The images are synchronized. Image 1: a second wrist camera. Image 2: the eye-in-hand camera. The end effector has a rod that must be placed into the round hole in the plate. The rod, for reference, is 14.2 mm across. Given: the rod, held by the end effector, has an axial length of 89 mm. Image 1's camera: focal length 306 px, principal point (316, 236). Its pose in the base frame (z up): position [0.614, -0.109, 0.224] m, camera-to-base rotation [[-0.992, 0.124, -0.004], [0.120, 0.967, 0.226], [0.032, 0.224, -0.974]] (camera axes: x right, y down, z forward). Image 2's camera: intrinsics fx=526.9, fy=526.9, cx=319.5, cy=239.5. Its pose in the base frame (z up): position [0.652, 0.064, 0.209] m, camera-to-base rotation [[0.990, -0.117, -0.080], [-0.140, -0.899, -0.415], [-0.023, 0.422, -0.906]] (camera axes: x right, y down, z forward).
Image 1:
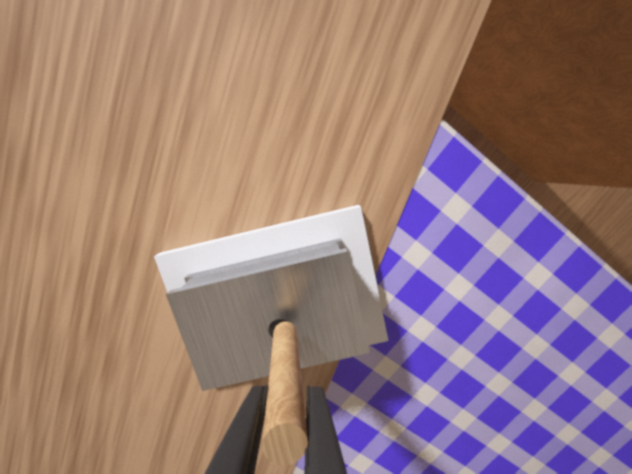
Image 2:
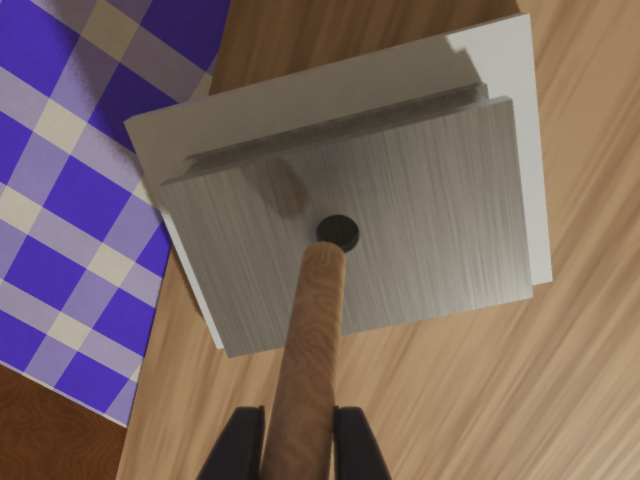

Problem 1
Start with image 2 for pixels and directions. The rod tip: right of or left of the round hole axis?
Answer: Left
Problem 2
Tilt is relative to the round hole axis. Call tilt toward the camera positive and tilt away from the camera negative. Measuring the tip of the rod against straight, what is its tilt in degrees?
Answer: +8°
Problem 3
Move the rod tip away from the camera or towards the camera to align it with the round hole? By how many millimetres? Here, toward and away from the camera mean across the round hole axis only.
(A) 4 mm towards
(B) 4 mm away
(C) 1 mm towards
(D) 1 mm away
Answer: A
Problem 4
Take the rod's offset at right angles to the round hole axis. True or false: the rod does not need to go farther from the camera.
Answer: True
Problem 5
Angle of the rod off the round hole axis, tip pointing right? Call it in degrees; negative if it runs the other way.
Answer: +4
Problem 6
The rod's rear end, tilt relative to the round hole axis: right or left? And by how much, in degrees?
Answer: Left, 4°
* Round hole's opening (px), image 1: (279, 329)
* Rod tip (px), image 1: (285, 333)
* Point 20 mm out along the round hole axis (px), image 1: (276, 347)
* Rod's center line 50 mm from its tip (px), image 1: (285, 378)
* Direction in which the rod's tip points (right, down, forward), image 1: [-0.10, -0.08, 0.99]
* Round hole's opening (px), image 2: (337, 234)
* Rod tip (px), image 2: (324, 259)
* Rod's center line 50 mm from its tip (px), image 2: (308, 377)
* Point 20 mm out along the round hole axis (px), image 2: (338, 261)
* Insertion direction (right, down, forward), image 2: [0.02, -0.42, 0.91]
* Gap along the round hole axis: 11 mm
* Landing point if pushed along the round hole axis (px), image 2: (324, 245)
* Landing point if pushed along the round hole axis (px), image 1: (286, 324)
